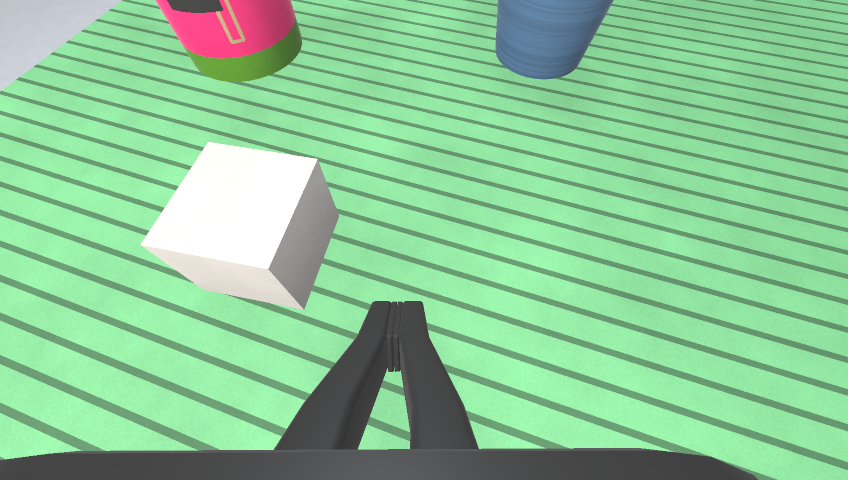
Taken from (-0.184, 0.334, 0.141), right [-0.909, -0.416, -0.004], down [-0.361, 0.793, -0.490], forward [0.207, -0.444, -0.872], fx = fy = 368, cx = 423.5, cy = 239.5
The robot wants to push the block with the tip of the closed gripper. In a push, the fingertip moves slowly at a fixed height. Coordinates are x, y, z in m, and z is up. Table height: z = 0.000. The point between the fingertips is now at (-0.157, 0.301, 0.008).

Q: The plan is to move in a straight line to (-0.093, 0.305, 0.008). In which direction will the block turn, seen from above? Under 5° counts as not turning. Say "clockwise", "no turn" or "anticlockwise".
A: clockwise

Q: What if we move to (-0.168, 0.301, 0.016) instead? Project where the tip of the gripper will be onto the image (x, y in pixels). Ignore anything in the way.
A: (424, 323)

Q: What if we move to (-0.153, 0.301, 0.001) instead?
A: (389, 318)

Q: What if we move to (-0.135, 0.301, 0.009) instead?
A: (344, 293)

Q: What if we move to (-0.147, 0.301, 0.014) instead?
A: (371, 300)

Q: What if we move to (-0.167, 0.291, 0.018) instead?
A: (432, 295)
